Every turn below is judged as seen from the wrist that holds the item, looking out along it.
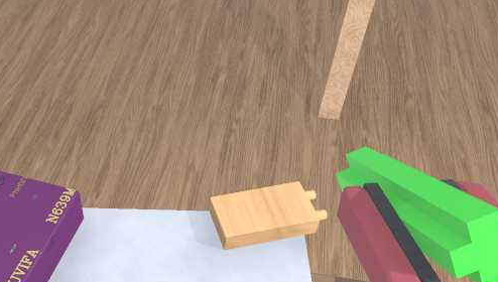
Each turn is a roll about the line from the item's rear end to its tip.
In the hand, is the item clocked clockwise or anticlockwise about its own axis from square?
anticlockwise
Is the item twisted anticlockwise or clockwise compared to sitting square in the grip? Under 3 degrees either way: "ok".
anticlockwise
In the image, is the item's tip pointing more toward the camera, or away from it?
away
